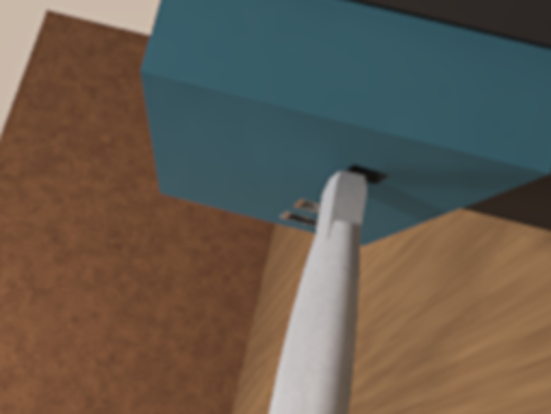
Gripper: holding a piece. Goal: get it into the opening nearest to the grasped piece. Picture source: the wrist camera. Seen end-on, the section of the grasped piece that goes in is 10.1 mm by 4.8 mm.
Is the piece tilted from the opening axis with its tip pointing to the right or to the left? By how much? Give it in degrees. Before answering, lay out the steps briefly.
Tip at [347, 176]
30 mm back along its center line: [314, 372]
If it were straight, that would be at [301, 369]
The difference has a component of 14.0 px to the right
At about 6.9 px/mm, that's 14.0 / 6.9 = 2.0 mm
Its tail end leans asin(2.0 / 30) = 4° that way, so its tip points to the left
Answer: 4° left
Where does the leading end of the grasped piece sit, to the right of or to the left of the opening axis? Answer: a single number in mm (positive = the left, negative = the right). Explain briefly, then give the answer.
Tip at [347, 176], opening at [364, 175]
Gap along the axis ≈ 0.3 mm
Pushed straight in, it lands at [347, 175]
Its miss has a component of 16.3 px to the left
Scale that way ≈ 6.77 px/mm
Offset = 16.3 / 6.77 = 2.4 mm
Answer: 2.4
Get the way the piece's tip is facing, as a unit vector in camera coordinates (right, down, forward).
[0.19, -0.97, 0.13]
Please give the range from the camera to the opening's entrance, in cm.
12.9 cm
